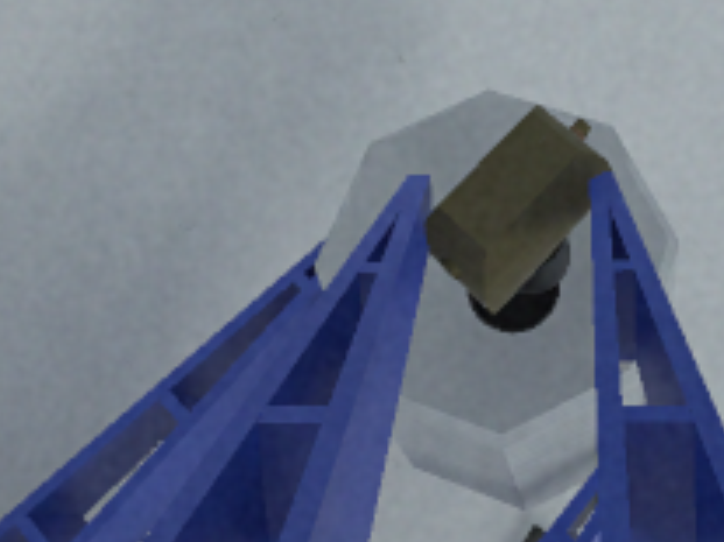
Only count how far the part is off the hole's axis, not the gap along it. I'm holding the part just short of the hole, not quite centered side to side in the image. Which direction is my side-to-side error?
Rightward.
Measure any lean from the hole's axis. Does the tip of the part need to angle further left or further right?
Further left
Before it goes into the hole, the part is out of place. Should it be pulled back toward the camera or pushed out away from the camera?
Pulled back
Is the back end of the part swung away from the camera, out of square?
No
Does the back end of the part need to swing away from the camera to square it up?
Yes
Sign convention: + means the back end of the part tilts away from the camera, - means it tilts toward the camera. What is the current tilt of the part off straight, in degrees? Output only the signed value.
-2
